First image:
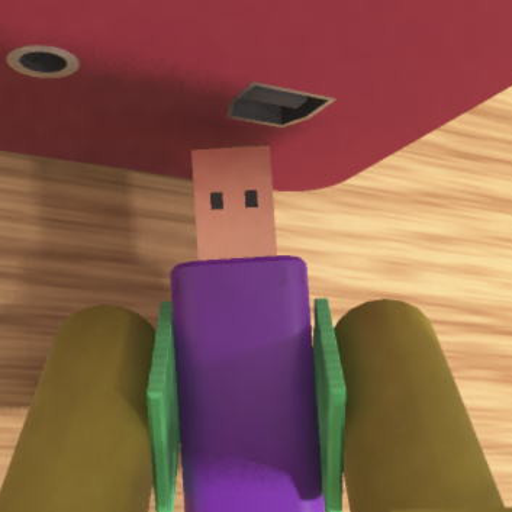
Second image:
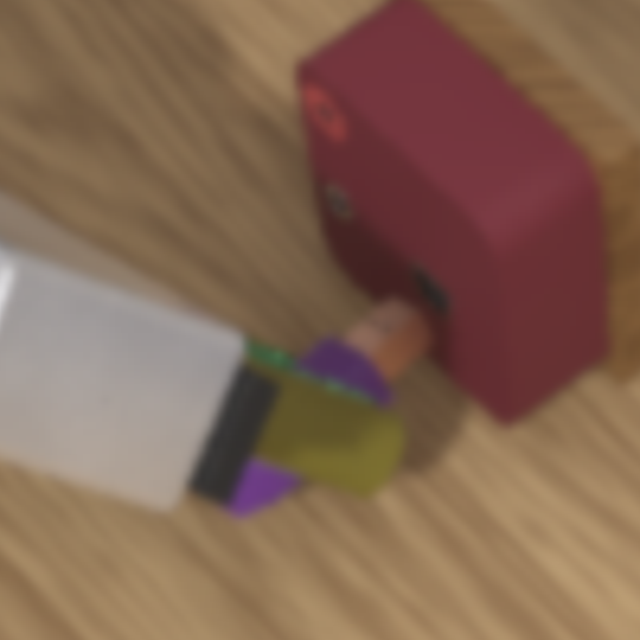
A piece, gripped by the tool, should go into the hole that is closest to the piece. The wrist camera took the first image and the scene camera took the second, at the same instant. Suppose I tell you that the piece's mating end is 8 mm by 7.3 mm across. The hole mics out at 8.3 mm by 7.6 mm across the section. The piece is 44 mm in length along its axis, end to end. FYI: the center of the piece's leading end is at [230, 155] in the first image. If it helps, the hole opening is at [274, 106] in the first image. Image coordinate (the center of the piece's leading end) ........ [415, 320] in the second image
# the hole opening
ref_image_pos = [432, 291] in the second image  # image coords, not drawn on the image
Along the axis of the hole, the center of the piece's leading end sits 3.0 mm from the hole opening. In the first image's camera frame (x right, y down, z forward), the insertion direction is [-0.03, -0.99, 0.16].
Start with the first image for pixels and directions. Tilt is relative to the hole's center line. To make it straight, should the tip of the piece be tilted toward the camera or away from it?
The tip should be tilted 4.1° away from the camera.
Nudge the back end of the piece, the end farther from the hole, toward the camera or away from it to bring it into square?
Toward the camera
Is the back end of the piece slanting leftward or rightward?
It slants rightward.
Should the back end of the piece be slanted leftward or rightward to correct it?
It should be slanted leftward.
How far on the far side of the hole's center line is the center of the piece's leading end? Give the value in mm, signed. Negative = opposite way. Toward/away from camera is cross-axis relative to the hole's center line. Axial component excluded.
5
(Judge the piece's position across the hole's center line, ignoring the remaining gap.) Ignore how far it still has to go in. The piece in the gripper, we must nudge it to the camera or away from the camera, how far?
To the camera, 5 mm.
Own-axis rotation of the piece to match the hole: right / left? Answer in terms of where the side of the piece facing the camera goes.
Right
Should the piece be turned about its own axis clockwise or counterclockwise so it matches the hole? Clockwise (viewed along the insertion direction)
Clockwise
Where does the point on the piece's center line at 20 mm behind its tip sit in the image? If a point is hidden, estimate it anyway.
[243, 342]
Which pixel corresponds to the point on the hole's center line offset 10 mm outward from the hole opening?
[277, 201]
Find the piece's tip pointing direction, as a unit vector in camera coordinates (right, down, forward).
[-0.07, -0.99, 0.09]
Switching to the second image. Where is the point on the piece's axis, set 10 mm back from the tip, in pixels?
[370, 359]
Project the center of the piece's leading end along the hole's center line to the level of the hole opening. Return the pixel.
[429, 310]
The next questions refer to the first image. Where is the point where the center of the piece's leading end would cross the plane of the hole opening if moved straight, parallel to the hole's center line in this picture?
[230, 128]
